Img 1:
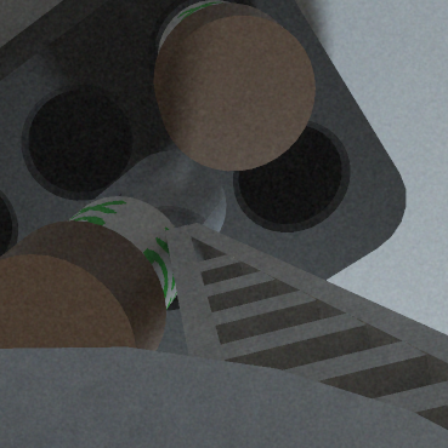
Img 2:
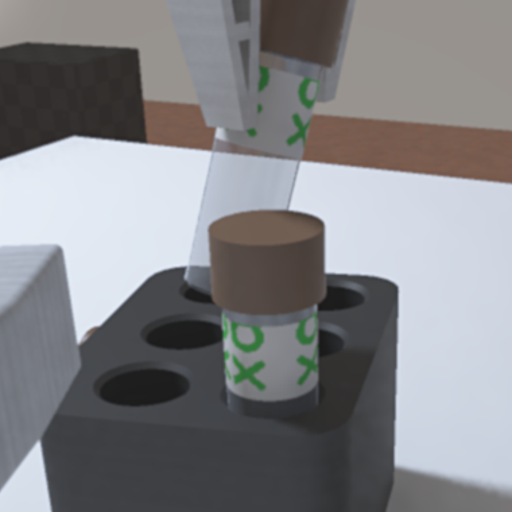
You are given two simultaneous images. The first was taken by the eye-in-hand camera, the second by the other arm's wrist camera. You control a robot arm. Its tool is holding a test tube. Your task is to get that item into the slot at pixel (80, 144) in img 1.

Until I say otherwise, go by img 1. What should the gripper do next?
Swing the test tube's rear end 18° to the right and 5° further from the camera, pivoting on its tip. Move the test tube 15.5 mm to the left and 8.7 mm nearer to the camera. Then guide it straight in.
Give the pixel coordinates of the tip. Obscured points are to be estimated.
(174, 202)
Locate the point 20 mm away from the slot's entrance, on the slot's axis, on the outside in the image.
(79, 174)
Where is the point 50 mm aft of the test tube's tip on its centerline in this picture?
(83, 302)
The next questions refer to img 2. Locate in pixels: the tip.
(225, 291)
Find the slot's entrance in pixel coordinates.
(302, 339)
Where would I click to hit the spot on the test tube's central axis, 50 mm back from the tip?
(278, 59)
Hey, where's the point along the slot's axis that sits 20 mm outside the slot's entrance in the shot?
(300, 257)
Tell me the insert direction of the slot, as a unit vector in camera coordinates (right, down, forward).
[0.03, 0.89, 0.46]
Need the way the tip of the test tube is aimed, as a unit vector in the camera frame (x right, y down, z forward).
[-0.23, 0.93, 0.29]
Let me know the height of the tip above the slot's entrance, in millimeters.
14.6 mm
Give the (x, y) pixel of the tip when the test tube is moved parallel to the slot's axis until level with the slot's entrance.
(229, 351)
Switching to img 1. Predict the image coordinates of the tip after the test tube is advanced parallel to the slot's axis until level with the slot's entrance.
(168, 178)
